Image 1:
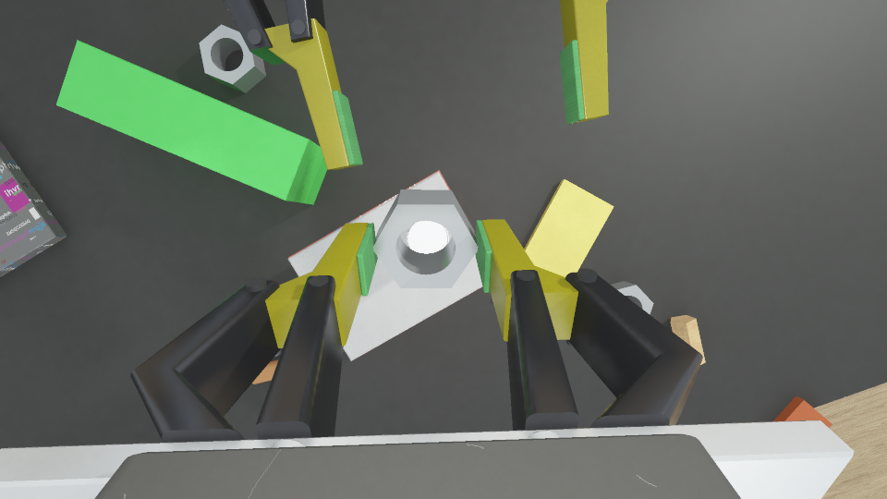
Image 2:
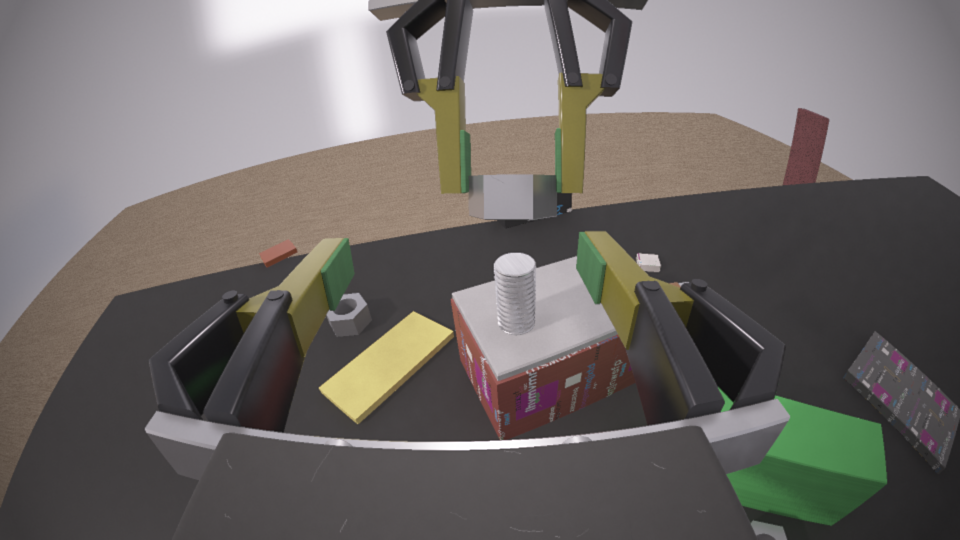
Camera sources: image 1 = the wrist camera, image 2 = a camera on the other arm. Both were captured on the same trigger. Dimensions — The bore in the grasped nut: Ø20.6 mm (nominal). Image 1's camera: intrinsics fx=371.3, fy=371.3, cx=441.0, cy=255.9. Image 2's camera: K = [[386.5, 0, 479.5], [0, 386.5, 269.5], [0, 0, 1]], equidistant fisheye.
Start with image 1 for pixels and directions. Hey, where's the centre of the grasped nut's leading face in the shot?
[426, 229]
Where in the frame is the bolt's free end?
[427, 239]
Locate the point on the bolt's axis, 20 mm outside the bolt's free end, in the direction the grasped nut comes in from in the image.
[426, 241]
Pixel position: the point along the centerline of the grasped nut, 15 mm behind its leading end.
[425, 246]
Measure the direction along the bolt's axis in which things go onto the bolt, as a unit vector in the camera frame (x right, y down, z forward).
[-0.02, -0.09, 1.00]
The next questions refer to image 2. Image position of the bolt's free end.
[515, 263]
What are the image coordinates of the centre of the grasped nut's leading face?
[512, 215]
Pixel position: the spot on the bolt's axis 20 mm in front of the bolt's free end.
[513, 225]
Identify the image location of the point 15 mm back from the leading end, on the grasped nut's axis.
[512, 179]
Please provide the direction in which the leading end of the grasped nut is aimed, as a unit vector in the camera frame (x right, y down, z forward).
[0.02, 0.97, 0.23]
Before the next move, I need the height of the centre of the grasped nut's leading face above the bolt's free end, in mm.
27.1 mm
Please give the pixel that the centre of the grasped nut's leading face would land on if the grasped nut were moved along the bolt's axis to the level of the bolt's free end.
[514, 269]
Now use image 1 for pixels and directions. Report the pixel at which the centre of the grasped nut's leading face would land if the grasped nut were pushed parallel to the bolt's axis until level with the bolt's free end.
[427, 228]
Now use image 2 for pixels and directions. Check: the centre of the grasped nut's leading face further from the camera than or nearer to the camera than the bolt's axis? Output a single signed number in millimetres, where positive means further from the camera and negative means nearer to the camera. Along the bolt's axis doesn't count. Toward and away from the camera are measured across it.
-4.8
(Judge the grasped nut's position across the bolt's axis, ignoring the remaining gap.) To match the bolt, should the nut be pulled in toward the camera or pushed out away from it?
Pushed out
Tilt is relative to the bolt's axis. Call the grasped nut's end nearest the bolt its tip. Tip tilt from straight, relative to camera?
22° toward the camera.
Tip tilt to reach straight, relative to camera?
22° away from the camera.
